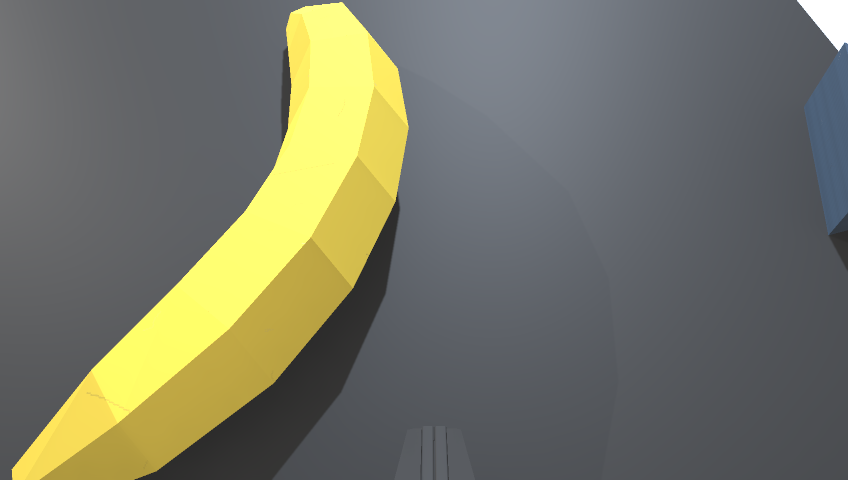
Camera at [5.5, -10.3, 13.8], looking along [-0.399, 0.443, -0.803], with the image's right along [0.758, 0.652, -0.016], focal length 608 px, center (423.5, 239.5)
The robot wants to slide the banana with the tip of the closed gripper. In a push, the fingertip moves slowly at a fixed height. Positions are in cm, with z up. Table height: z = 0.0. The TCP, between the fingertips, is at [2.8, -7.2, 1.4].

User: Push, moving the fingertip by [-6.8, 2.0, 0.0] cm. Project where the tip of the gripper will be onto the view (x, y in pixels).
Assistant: [285, 216]

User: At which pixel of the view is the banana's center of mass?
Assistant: [297, 188]

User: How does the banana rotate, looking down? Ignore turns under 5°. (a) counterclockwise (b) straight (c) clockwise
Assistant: c
